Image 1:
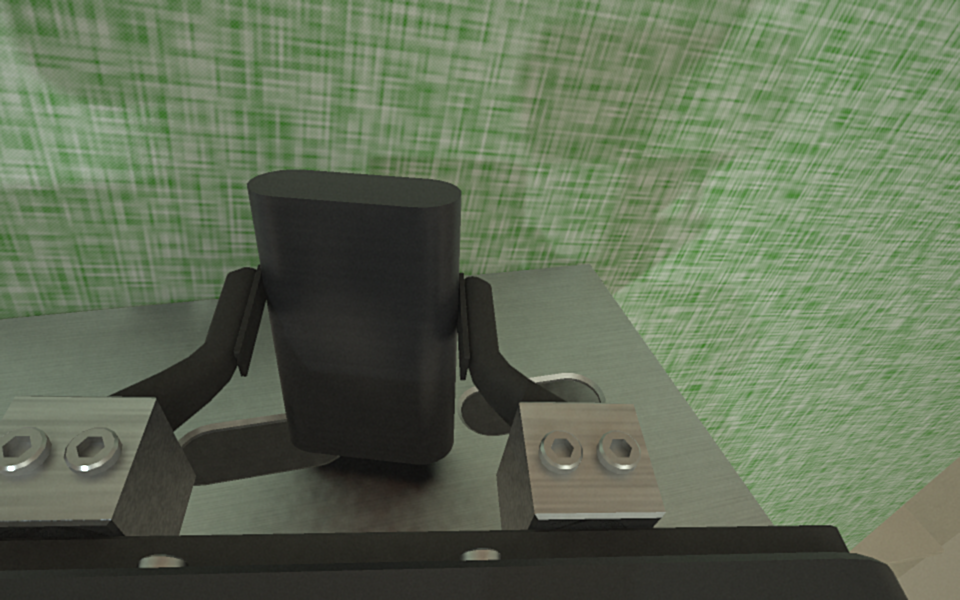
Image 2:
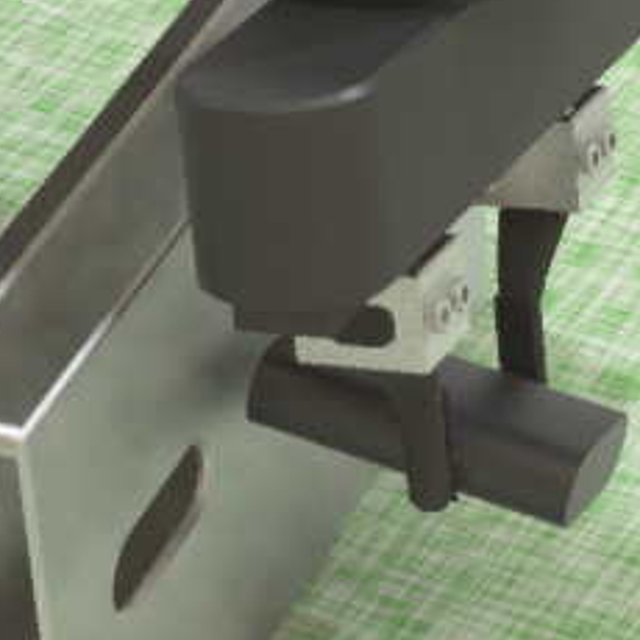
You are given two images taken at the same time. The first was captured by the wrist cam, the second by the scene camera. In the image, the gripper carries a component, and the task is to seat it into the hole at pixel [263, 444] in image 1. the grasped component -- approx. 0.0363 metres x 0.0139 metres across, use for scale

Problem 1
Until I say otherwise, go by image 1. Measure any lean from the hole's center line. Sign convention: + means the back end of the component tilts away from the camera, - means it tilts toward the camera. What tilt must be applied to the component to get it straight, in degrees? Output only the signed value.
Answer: -9
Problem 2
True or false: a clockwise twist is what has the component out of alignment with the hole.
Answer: True
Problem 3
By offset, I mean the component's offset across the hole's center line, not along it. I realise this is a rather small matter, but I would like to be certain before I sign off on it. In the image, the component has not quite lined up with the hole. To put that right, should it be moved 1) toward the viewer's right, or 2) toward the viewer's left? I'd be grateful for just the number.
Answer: 2
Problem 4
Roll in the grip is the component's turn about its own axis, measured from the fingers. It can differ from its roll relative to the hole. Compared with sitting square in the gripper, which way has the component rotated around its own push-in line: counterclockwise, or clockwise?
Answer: It has rotated clockwise, by 11 degrees.
